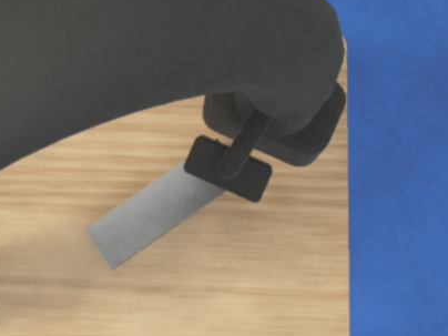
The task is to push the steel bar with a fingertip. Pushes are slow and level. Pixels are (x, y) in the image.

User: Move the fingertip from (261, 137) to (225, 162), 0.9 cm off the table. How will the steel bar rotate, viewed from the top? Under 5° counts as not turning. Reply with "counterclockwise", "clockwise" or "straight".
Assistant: straight
